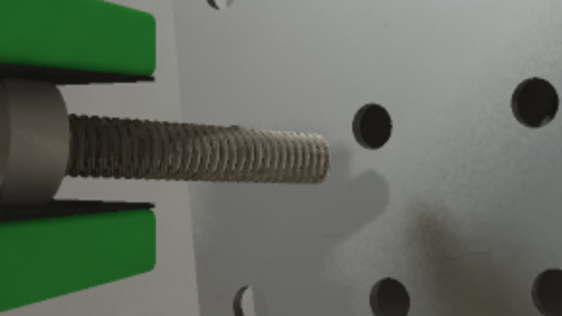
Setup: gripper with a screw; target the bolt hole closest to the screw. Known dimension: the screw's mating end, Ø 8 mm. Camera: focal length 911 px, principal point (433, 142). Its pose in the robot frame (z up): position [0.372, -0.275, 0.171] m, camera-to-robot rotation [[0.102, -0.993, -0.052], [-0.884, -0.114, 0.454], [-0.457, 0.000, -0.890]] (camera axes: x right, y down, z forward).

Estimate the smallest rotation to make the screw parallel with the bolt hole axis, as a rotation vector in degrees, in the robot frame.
[16, -2, 0]
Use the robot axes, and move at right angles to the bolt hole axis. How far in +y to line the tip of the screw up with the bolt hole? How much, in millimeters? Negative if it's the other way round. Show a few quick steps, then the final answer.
Move down in the image ≈ -5.4 mm, along [-0.99, -0.11, 0.00]
Move away from the camera ≈ 2.1 mm, along [-0.11, 0.99, 0.00]
y: -5.4 × -0.11 + 2.1 × 0.99 = 2.7 mm
Answer: 2.7
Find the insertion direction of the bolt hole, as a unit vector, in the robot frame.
[0.00, 0.00, -1.00]
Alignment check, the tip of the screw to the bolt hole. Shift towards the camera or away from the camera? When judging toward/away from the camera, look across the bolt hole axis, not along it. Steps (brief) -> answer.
Tip at (317, 159), bolt hole at (371, 126)
Gap along the axis ≈ 20.0 mm
Pushed straight in, it lands at (382, 157)
Its miss has a component of 10.5 px towards the camera
Scale that way ≈ 4.91 px/mm
Offset = 10.5 / 4.91 = 2.1 mm
Answer: away
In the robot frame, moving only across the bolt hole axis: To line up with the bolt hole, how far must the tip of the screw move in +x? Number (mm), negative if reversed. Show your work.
Move down in the image ≈ -5.4 mm, along [-0.99, -0.11, 0.00]
Move away from the camera ≈ 2.1 mm, along [-0.11, 0.99, 0.00]
x: -5.4 × -0.99 + 2.1 × -0.11 = 5.1 mm
Answer: 5.1
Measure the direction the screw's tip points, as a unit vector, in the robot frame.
[-0.03, -0.27, -0.96]
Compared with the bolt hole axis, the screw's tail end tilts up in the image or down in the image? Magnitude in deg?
up, 3 degrees
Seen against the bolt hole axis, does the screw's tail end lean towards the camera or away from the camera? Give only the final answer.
away
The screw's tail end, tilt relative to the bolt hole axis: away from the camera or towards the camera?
away
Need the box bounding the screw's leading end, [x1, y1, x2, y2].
[301, 134, 333, 184]
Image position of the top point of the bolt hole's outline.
(371, 103)
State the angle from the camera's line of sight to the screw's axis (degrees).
50 degrees
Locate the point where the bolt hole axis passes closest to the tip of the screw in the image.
(305, 124)
